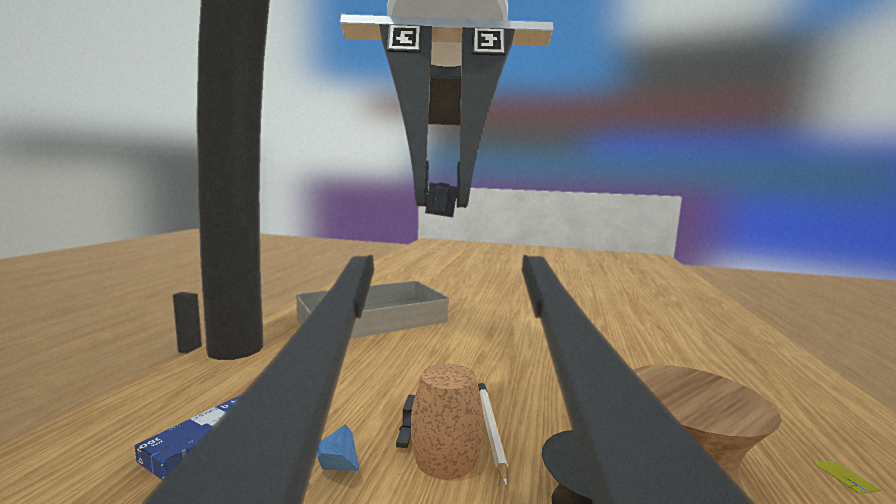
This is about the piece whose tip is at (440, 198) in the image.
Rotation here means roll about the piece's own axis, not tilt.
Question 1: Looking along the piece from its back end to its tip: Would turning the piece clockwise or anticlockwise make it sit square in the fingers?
Clockwise
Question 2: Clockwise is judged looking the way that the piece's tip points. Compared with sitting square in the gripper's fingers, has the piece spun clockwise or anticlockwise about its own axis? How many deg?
Anticlockwise, 7 degrees
